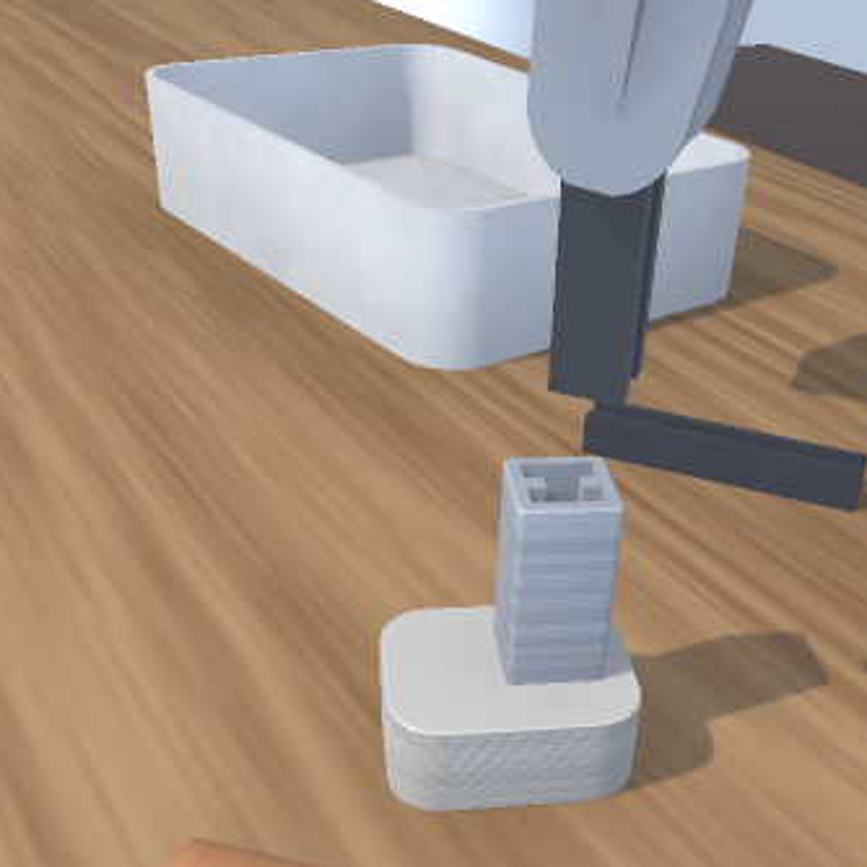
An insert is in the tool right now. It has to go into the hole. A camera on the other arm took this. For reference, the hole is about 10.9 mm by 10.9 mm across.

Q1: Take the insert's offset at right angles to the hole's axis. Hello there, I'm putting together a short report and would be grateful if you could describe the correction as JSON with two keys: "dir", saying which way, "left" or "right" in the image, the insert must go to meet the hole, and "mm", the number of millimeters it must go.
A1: {"dir": "left", "mm": 3.0}
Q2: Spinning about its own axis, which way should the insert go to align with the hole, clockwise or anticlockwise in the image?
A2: It should go anticlockwise.
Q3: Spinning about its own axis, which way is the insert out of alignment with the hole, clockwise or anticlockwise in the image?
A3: It's out clockwise.
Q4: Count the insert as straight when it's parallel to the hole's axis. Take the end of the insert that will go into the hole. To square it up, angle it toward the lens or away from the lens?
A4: Toward the lens
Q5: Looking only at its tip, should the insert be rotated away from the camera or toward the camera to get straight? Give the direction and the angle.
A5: Toward the camera, 6°
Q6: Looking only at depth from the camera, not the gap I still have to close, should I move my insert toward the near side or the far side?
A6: Toward the far side.
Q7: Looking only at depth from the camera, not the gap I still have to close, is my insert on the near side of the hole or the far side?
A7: It's on the near side.
